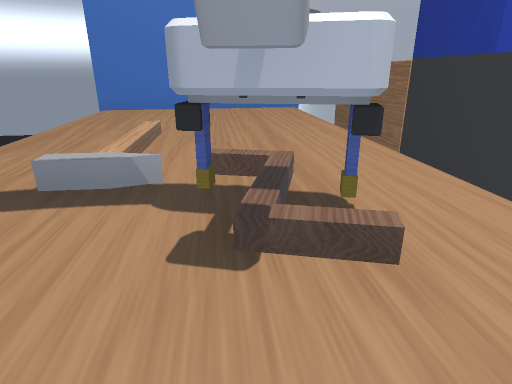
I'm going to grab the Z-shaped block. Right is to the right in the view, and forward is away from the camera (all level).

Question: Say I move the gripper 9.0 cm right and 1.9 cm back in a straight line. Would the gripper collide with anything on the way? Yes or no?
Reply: Yes
